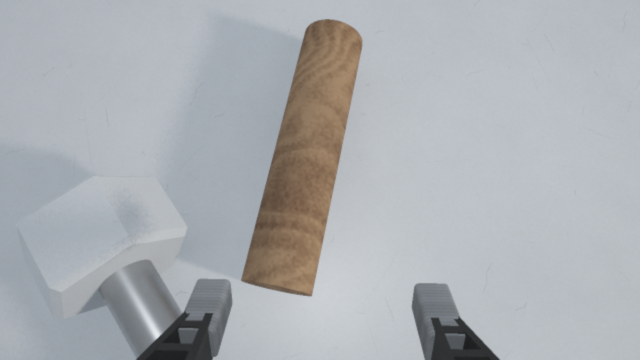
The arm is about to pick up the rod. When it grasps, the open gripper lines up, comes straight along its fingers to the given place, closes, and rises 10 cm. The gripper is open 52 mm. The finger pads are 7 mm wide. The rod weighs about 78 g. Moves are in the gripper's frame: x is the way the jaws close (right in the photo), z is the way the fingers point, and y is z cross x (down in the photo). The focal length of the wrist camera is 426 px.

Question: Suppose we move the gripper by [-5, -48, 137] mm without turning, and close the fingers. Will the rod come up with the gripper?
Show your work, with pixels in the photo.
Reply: Open fingertips: [266, 48] and [365, 49]
Their height above the table: 33 mm
Way in: clear.
The fingers overlap it by 5 mm from their tips.
They meet a corner or a slope.
That's too steep for friction to hold.
Answer: No

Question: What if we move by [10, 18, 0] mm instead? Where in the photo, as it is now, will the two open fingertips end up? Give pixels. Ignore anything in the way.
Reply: [268, 337] and [438, 341]

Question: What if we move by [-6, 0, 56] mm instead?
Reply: [244, 199] and [372, 202]

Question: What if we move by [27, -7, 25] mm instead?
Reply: [327, 227] and [484, 230]

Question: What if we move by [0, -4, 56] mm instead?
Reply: [259, 190] and [388, 192]

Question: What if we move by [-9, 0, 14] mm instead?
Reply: [212, 262] and [375, 265]

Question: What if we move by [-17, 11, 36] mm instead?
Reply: [209, 251] and [348, 253]

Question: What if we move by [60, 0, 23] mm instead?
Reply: [423, 250] and [579, 253]

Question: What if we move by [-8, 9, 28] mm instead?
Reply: [227, 258] and [373, 260]
